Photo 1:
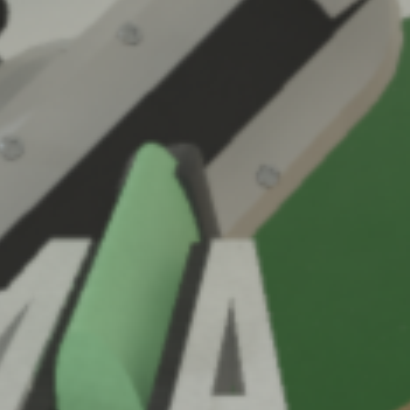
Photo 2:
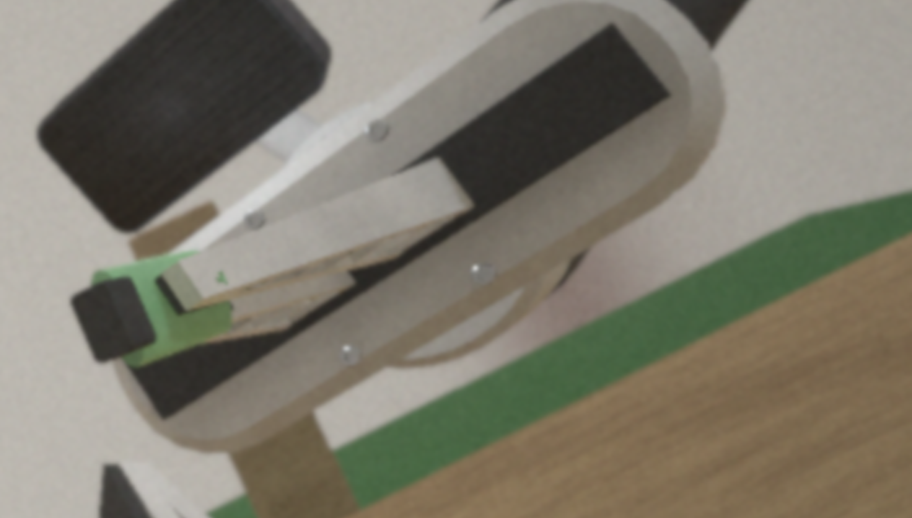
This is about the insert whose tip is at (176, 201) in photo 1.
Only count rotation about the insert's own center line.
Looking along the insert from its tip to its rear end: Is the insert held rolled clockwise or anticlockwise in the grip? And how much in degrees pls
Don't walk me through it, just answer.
11 degrees clockwise
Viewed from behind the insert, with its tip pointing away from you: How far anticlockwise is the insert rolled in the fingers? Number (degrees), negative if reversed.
+11
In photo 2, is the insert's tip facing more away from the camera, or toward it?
Toward
